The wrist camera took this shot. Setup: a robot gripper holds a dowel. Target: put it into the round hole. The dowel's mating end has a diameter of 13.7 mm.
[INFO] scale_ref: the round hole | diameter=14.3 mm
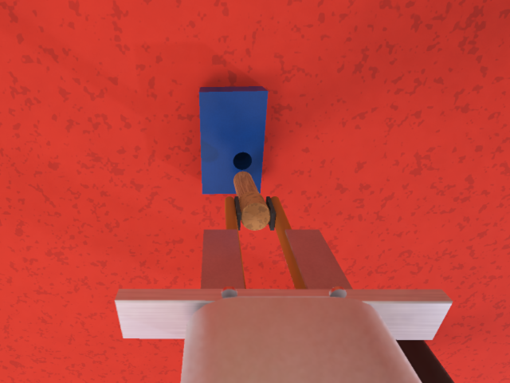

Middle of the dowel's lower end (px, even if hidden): [242, 180]
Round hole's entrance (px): [242, 161]
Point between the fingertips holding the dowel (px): [251, 204]
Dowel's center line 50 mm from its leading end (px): [251, 205]
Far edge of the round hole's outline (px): [244, 169]
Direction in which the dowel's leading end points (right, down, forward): [0.00, -0.35, 0.94]
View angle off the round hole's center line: 22.0°
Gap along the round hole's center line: 12.7 mm
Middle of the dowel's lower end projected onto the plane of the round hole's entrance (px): [240, 173]

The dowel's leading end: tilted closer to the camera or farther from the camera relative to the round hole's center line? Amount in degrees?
Farther, 7.6°

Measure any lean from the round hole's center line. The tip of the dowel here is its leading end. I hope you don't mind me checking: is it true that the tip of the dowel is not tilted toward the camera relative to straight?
Yes

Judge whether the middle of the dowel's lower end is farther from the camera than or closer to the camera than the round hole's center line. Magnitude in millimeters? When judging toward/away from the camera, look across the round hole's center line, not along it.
Farther, 9.3 mm

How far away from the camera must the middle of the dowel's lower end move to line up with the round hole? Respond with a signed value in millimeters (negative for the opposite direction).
-9.3
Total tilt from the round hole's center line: 7.8°
